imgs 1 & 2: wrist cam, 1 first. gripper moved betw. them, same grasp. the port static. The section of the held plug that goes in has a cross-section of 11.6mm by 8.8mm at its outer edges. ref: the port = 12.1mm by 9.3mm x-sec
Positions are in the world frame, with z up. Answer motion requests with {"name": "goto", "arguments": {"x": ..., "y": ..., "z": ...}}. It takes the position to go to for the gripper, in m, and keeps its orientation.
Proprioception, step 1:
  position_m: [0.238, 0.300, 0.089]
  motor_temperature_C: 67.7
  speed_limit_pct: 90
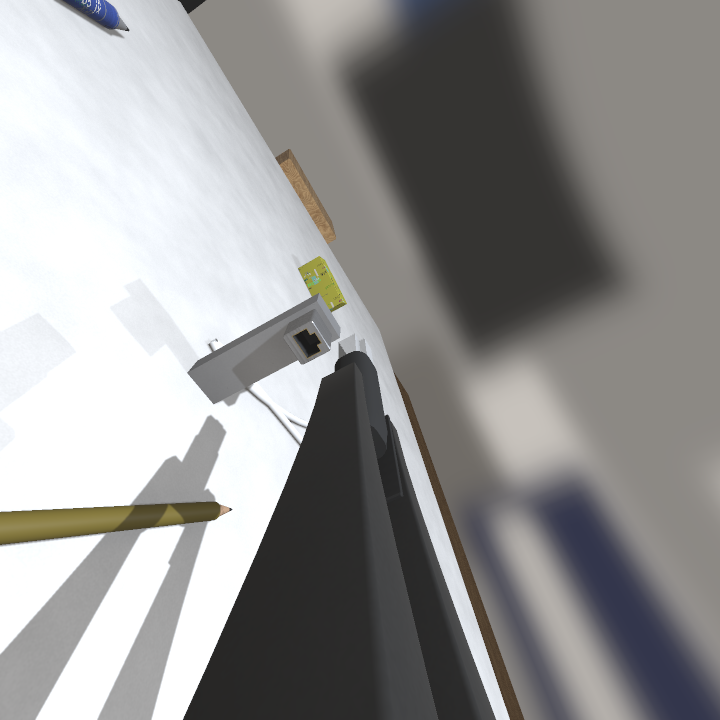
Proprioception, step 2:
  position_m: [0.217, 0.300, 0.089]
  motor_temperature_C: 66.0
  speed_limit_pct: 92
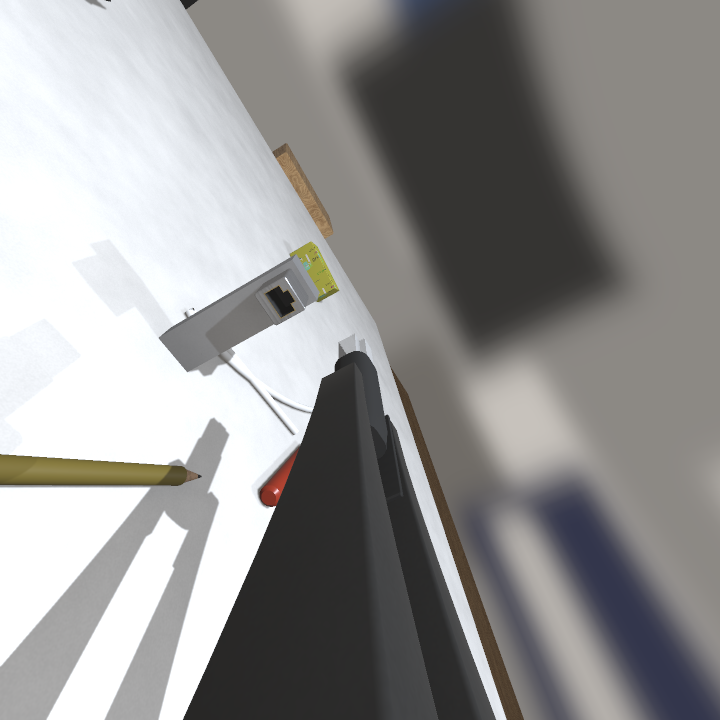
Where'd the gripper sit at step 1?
[0.238, 0.300, 0.089]
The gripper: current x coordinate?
0.217
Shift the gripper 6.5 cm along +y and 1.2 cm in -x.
{"name": "goto", "arguments": {"x": 0.205, "y": 0.365, "z": 0.089}}
